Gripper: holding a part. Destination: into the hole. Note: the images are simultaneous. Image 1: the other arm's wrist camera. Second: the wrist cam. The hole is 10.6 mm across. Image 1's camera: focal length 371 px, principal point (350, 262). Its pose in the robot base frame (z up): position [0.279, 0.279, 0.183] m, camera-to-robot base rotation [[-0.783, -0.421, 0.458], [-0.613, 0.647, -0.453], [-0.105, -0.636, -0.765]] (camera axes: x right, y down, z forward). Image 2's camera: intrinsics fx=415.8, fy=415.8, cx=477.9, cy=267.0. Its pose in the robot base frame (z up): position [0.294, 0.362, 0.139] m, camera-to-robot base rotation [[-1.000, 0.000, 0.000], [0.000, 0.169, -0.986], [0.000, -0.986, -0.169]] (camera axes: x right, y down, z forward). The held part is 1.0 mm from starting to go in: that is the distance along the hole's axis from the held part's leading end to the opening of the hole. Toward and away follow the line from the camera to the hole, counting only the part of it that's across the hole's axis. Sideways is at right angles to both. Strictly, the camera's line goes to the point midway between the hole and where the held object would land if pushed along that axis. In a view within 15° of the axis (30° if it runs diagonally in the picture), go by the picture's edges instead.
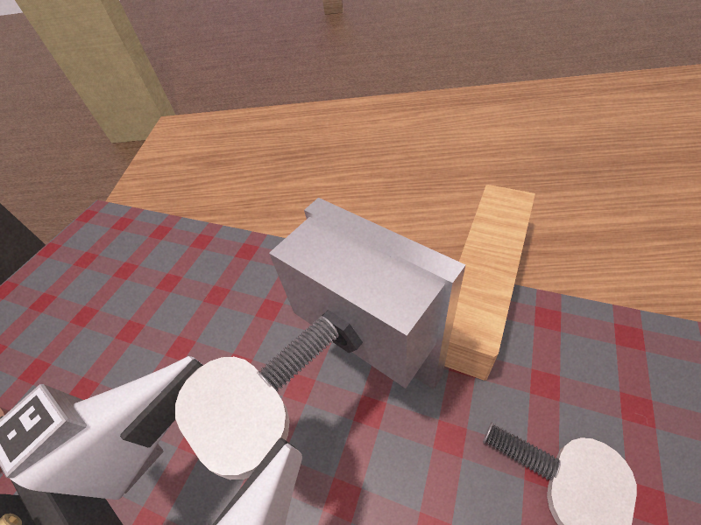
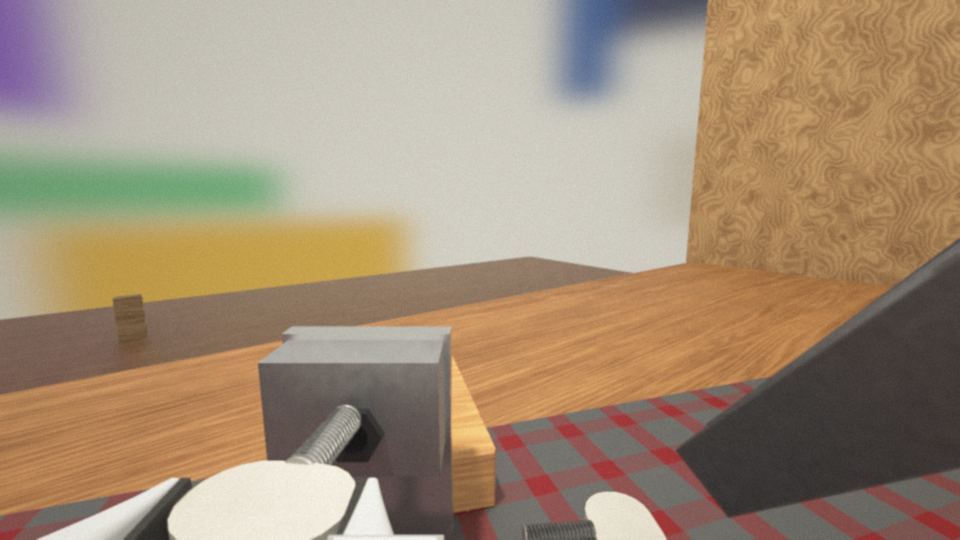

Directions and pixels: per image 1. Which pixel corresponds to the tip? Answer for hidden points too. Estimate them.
(329, 326)
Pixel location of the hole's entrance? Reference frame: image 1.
(335, 335)
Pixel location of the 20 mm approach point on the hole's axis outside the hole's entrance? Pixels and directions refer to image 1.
(299, 378)
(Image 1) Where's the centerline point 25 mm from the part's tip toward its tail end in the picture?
(273, 376)
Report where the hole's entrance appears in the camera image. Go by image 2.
(351, 438)
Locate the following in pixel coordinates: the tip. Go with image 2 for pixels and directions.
(347, 418)
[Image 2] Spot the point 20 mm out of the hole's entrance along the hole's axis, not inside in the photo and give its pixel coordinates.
(329, 479)
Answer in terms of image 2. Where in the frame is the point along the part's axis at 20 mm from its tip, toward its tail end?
(315, 455)
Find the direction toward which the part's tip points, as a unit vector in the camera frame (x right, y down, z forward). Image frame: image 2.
[0.12, -0.14, 0.98]
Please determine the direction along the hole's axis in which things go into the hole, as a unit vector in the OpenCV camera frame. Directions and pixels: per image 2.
[0.00, -0.17, 0.99]
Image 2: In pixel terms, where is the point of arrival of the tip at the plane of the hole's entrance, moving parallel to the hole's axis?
(348, 417)
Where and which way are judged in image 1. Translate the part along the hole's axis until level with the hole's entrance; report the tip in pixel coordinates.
(331, 324)
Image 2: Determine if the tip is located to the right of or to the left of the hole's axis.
left
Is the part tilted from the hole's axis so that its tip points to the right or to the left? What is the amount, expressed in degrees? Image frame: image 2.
6.5° right
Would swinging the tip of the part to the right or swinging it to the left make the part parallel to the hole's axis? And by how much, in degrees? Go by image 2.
6.5° left
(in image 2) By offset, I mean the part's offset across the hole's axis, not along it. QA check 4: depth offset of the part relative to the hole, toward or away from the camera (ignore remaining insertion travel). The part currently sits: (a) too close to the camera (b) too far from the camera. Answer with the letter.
a
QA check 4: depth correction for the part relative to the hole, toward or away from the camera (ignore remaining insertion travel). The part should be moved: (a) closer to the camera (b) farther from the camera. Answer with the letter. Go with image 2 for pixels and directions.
b
